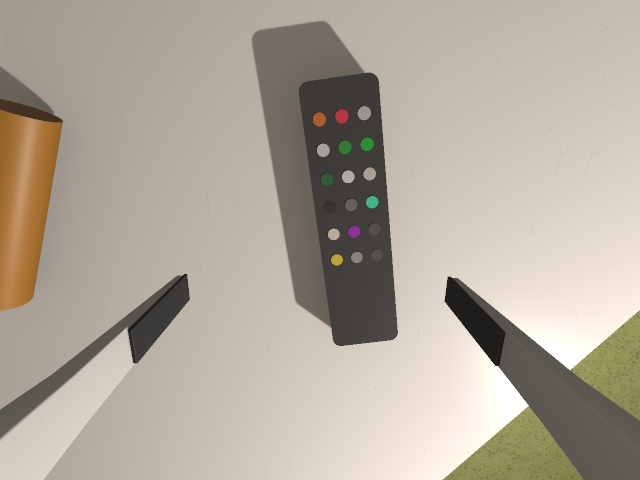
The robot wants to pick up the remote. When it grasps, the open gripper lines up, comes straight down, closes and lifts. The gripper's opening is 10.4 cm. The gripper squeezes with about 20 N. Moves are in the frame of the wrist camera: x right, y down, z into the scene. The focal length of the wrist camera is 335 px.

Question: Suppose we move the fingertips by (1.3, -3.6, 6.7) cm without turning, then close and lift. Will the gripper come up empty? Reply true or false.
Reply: false

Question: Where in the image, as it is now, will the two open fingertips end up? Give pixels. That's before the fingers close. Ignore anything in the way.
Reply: (254, 211) and (425, 213)
